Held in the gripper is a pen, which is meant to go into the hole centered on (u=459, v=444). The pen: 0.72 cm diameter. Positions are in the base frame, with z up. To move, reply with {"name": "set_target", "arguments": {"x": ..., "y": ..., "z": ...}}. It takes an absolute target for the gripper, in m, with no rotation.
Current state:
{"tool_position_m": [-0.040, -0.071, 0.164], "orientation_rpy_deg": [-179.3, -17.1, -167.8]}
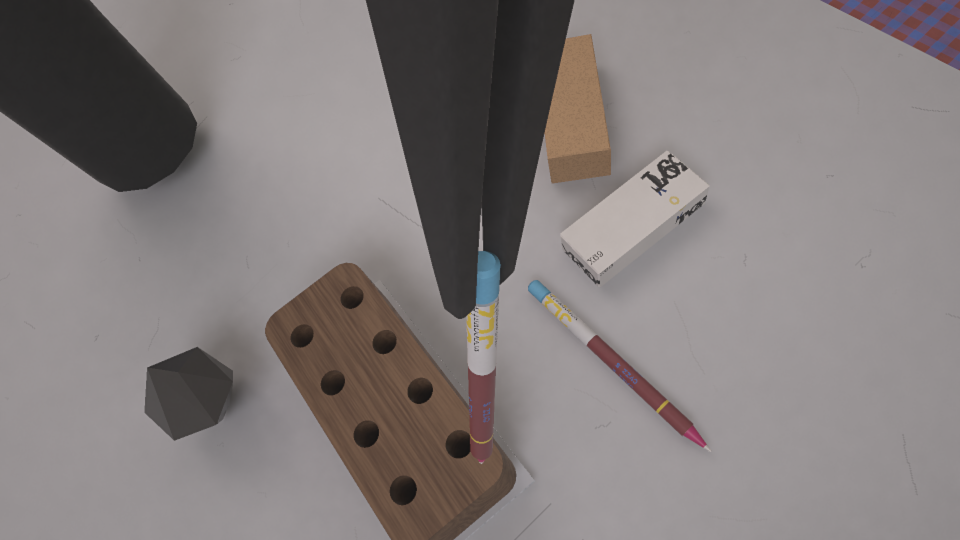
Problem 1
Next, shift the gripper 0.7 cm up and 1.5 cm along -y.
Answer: {"name": "set_target", "arguments": {"x": -0.040, "y": -0.086, "z": 0.171}}
